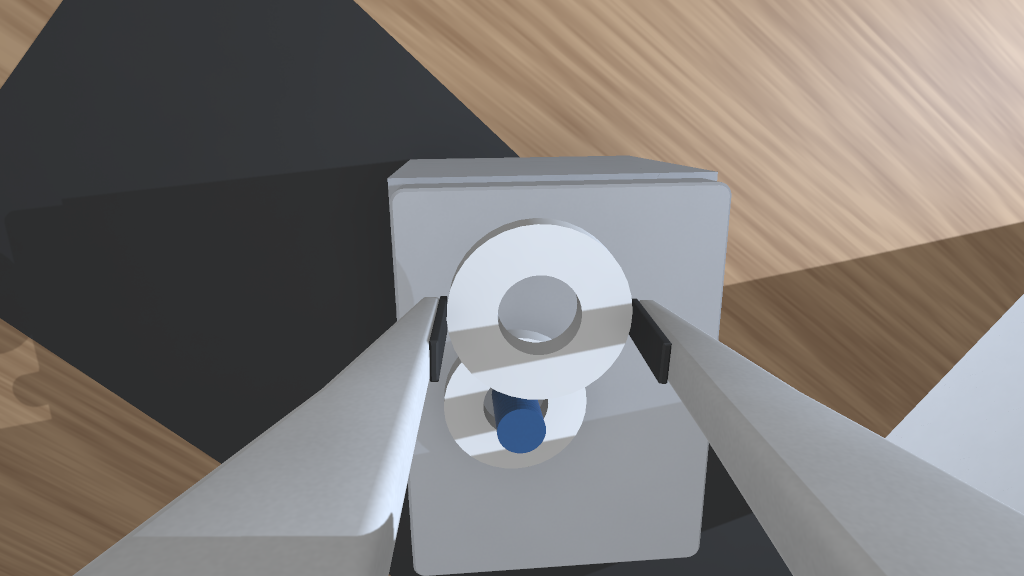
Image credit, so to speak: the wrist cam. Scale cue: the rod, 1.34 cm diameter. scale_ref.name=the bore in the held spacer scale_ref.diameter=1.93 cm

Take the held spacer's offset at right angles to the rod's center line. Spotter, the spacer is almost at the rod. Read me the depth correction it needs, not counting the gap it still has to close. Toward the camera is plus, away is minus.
-36 mm

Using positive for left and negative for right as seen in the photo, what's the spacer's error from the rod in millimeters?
-13 mm

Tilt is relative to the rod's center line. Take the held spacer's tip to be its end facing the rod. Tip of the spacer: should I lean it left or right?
Left.

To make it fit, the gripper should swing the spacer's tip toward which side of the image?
Left

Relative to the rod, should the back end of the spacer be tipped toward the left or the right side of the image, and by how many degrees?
Toward the right side, 3.4 degrees
